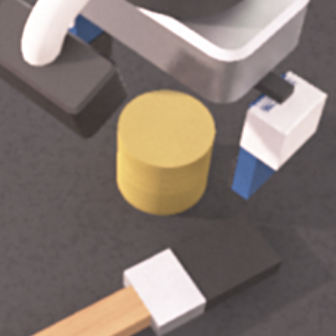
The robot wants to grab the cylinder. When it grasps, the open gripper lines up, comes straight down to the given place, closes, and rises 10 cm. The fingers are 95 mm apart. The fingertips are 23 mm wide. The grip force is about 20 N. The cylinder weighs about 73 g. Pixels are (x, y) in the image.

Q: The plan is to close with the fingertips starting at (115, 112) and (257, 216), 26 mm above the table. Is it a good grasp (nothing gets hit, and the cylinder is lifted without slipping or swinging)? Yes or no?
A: Yes
